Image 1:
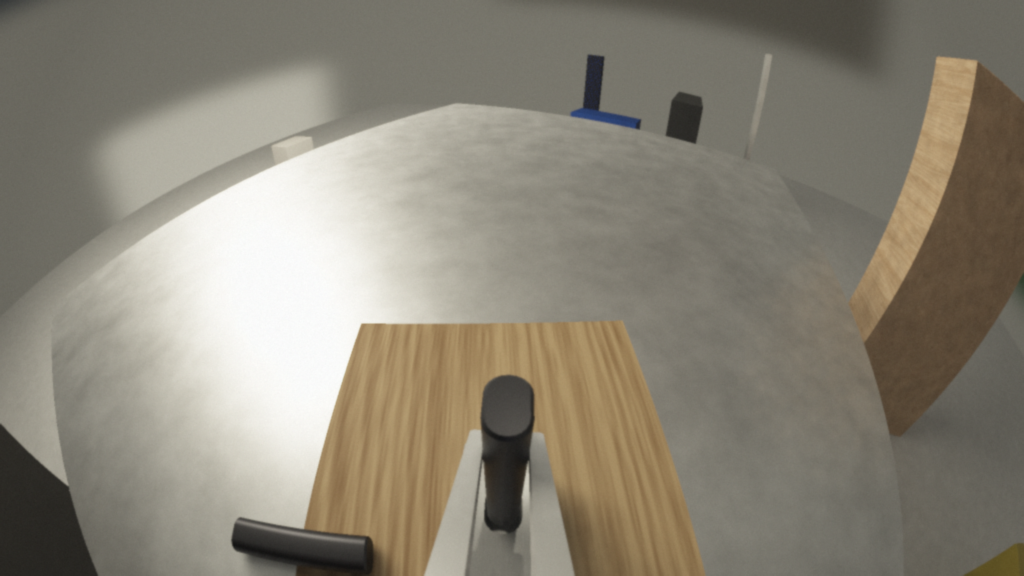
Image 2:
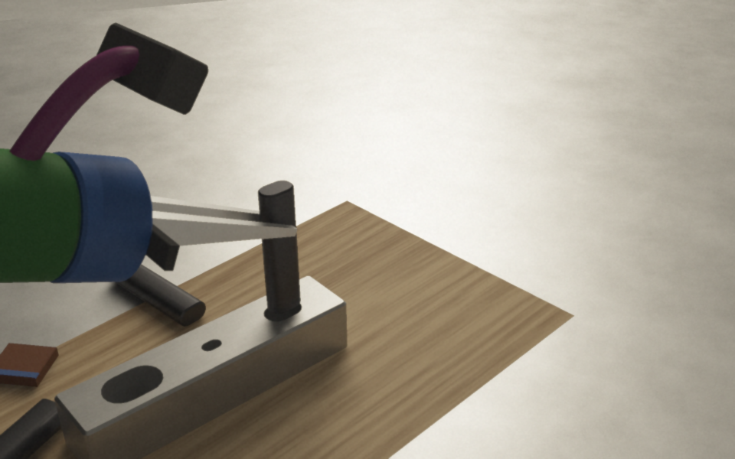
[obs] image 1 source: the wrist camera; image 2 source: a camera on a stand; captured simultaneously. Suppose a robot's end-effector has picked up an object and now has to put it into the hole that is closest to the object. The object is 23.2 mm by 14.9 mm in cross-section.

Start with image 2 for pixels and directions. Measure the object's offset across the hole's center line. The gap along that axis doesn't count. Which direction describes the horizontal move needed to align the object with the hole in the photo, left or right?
Left
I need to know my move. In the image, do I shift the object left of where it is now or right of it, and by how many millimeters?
Left of it, 1 mm
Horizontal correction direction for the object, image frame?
left
